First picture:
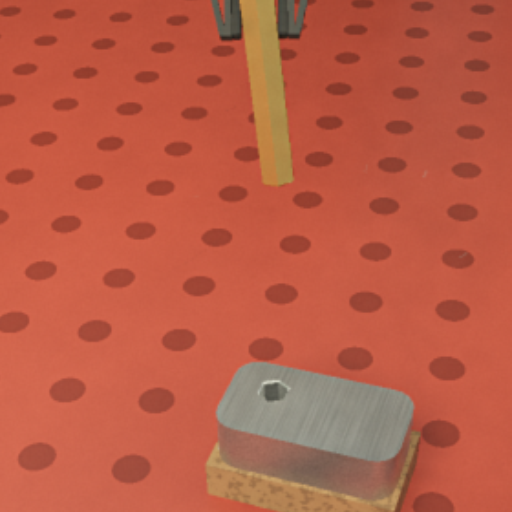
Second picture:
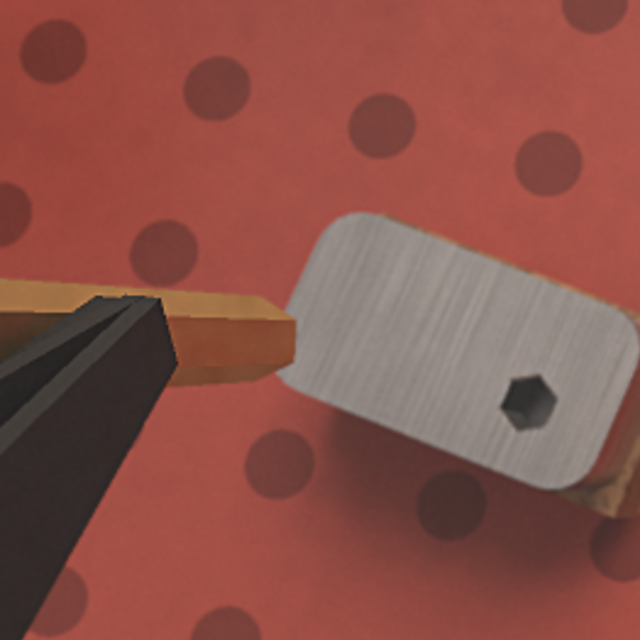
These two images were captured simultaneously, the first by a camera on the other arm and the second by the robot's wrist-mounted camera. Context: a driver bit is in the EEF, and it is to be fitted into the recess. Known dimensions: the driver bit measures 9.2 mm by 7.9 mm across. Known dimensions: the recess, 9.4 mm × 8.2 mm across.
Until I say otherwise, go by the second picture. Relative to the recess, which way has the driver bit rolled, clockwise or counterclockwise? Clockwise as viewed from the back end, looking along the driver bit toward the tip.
counterclockwise
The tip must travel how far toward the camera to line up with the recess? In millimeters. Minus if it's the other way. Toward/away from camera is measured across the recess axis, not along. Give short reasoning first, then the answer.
The second picture: tip at (259, 339), recess at (527, 403)
The first picture: tip at (278, 180), recess at (273, 390)
Let g be the gap along the axis, d the offset away from the second picture's camera, and s the offset downward in the second picture
s ≈ 0.8 mm
In the second picture it looks 28.1 mm out along the axis: 0.35 g + 0.94 d = 28.1
In the first picture it looks 54.7 mm out along the axis: 0.73 g - 0.15 d + 0.67 s = 54.7
Solving: g = 74.6 mm, d = 2.1 mm
Answer: 2.1
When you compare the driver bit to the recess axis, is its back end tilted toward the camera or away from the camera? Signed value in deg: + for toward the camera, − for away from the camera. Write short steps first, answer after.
Tip at (259, 339)
30 mm back along its center line: (97, 339)
If it were straight, that would be at (66, 288)
The difference has a component of 42.7 px toward the camera
At about 11.41 px/mm, that's 42.7 / 11.41 = 3.7 mm
Its back end leans asin(3.7 / 30) = 7° that way, so its tip points away from the camera
Answer: 7
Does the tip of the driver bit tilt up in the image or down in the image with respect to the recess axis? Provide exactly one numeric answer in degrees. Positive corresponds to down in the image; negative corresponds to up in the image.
-7
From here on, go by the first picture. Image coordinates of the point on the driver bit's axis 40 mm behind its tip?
(260, 23)
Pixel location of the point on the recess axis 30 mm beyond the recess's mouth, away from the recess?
(272, 316)
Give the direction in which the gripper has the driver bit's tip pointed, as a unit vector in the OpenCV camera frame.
[0.13, 0.78, 0.61]
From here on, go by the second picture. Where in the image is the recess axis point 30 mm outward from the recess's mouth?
(452, 383)
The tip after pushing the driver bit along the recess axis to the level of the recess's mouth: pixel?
(512, 404)
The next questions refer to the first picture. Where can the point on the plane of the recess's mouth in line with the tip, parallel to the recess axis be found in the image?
(281, 389)
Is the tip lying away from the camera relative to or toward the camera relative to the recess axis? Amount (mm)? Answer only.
away, 0.3 mm
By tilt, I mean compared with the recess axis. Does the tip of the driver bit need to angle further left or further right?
Further left
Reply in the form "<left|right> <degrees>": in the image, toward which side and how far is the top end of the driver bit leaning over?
left 6
